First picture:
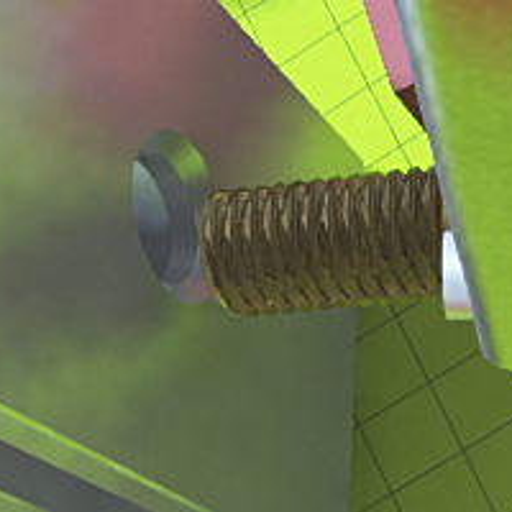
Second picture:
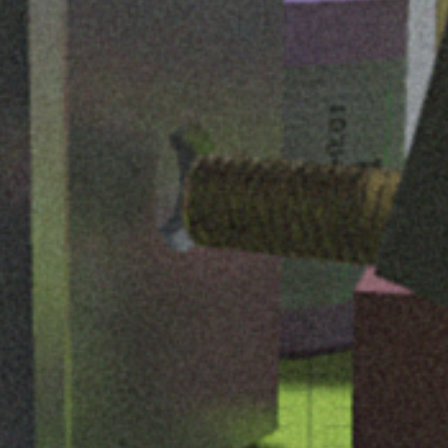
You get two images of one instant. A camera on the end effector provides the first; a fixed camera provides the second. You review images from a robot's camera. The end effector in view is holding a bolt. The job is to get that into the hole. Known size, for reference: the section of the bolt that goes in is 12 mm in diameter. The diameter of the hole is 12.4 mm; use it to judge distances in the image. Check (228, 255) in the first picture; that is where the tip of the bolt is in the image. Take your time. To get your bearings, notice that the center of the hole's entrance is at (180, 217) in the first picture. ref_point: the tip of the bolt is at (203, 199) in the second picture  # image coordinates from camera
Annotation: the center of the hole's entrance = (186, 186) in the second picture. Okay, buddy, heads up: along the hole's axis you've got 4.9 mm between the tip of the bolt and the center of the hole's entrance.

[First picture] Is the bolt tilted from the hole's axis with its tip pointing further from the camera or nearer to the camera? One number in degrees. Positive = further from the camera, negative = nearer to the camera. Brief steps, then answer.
Tip at (228, 255)
20 mm back along its center line: (426, 233)
If it were straight, that would be at (426, 230)
The difference has a component of 0.6 px nearer to the camera
At about 4.05 px/mm, that's 0.6 / 4.05 = 0.1 mm
Its tail end leans asin(0.1 / 20) = 0° that way
=> 0
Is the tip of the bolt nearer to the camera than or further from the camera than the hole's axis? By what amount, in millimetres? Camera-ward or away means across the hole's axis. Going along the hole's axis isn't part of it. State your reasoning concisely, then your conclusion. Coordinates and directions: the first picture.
The first picture: tip at (228, 255), hole at (180, 217)
The second picture: tip at (203, 199), hole at (186, 186)
Let g be the gap along the axis, d the offset away from the first picture's camera, and s the offset downward in the first picture
s ≈ 4.0 mm
In the first picture it looks 3.5 mm out along the axis: 0.87 g + 0.49 d - 0.01 s = 3.5
In the second picture it looks 1.3 mm across the axis (down is positive): 0.78 d + 0.63 s = 1.3
Solving: g = 4.9 mm, d = -1.6 mm
=> 1.6 mm nearer
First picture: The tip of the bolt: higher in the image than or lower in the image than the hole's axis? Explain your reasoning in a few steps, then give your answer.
Tip at (228, 255), hole at (180, 217)
Gap along the axis ≈ 4.9 mm
Pushed straight in, it lands at (181, 260)
Its miss has a component of 43.5 px toward the bottom of the picture
Scale that way ≈ 10.96 px/mm
Offset = 43.5 / 10.96 = 4.0 mm
=> lower
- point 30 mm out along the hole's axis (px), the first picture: (477, 178)
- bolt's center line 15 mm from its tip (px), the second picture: (311, 210)
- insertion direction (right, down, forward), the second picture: [-0.84, -0.11, 0.52]
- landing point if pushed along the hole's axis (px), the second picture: (169, 196)
